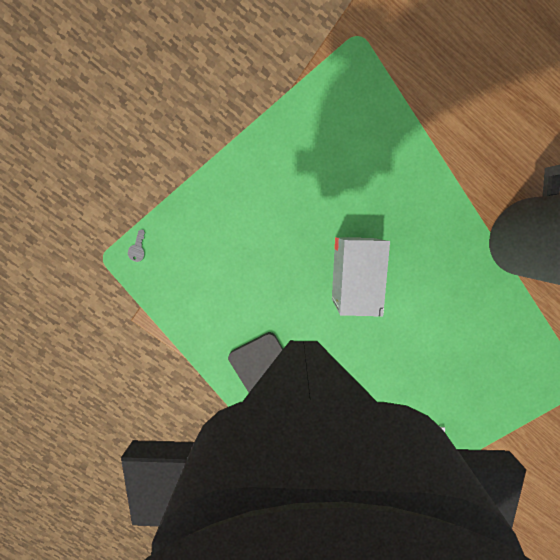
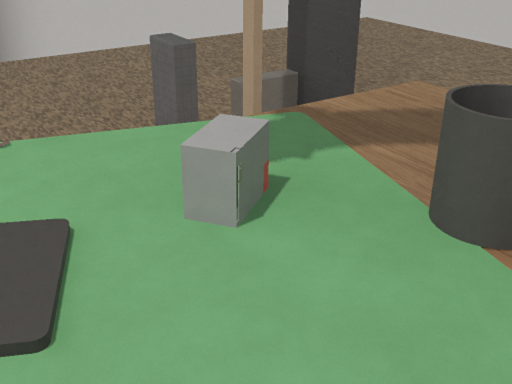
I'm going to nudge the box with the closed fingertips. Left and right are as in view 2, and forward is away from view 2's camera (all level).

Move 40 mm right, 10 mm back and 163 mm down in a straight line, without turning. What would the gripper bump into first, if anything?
The box
